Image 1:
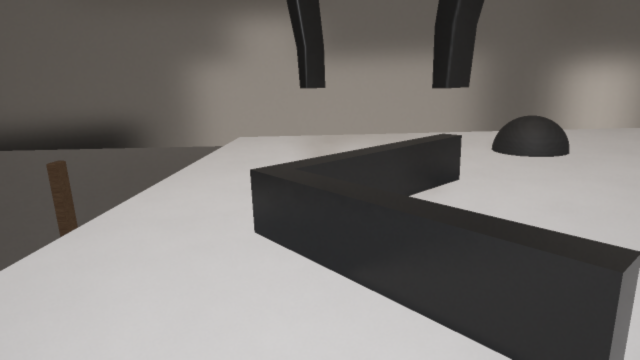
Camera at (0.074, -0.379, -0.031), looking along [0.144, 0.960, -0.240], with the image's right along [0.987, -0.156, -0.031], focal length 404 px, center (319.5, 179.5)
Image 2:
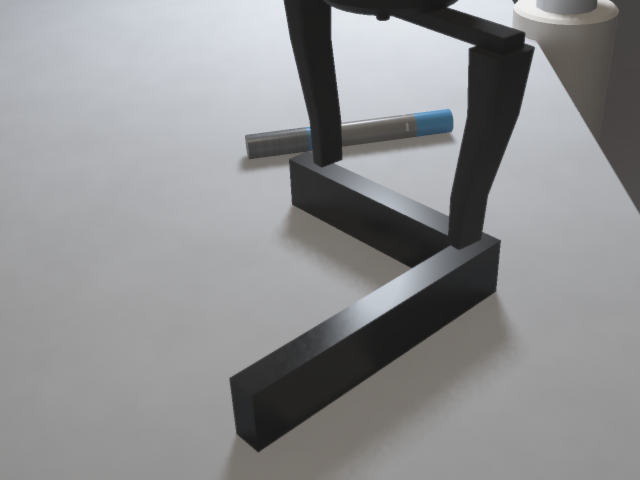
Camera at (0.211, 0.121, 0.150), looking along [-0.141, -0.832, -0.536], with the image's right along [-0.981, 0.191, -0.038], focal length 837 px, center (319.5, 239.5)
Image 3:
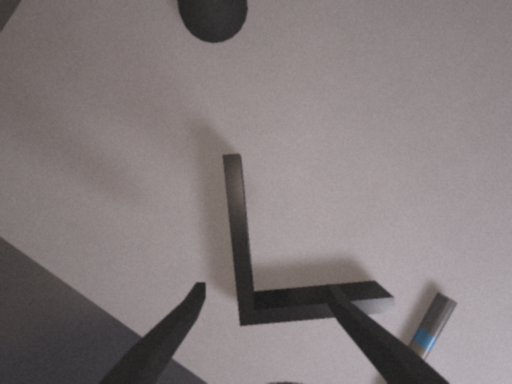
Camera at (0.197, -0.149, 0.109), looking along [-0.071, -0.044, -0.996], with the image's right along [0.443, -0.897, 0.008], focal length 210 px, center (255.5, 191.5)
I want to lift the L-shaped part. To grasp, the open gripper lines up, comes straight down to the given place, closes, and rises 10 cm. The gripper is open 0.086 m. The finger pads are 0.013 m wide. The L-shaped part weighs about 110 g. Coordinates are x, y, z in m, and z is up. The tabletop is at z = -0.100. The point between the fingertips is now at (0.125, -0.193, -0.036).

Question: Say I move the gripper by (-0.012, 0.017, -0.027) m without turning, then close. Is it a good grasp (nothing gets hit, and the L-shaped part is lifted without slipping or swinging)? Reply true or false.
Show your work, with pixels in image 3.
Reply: Open fingertips: (188, 276) and (290, 278)
Their height above the table: 0.037 m
Way in: clear.
Between the pads: nothing. They close 0.007 m short of it.
Answer: false

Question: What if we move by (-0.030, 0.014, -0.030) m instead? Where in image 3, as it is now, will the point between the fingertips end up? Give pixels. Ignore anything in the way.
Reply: (234, 295)

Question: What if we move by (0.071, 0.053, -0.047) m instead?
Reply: (245, 170)

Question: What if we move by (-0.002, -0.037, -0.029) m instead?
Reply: (302, 293)

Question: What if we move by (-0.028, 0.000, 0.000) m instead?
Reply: (248, 324)
